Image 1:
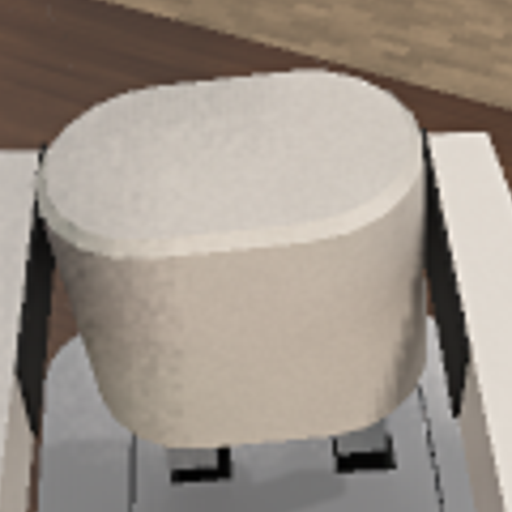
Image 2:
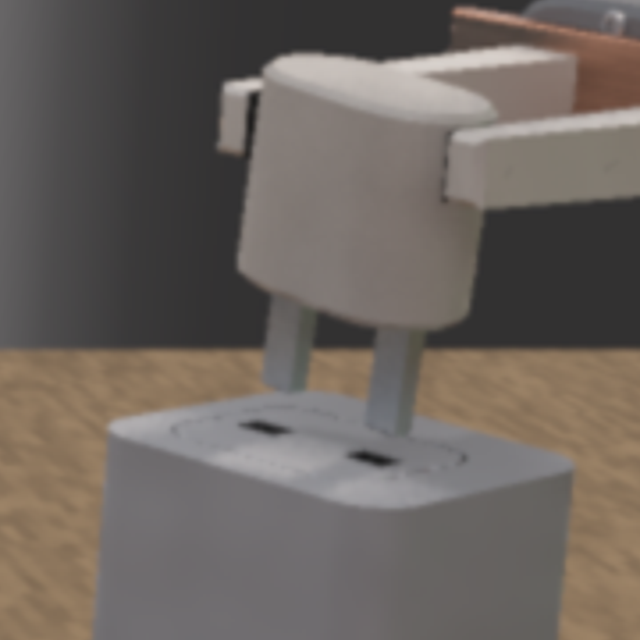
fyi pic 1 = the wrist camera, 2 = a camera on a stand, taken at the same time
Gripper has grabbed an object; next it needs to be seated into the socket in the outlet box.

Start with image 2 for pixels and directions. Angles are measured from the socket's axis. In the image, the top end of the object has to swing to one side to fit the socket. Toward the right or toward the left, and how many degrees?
Toward the left, 2.9°

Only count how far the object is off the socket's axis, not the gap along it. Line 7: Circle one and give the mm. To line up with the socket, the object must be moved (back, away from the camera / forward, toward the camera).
Forward, toward the camera, 1.1 mm

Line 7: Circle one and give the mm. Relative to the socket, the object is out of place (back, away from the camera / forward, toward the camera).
Back, away from the camera, 1.1 mm

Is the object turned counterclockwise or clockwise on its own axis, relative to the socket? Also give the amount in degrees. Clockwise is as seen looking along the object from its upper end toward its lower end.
clockwise, 1.1 deg

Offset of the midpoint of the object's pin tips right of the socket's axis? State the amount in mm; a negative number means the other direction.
2.0

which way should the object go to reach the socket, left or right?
left

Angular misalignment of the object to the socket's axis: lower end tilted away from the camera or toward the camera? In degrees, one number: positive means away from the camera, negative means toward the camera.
4.6
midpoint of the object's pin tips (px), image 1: [277, 449]
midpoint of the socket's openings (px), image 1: [282, 458]
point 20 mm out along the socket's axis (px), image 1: [282, 368]
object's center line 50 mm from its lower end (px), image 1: [229, 168]
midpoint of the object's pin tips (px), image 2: [334, 409]
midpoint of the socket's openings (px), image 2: [318, 443]
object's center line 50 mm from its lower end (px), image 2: [378, 99]
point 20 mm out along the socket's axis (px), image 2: [329, 317]
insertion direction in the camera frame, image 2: [-0.08, 0.99, 0.14]
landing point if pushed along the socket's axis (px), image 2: [331, 442]
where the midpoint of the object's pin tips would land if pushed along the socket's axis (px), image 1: [277, 471]
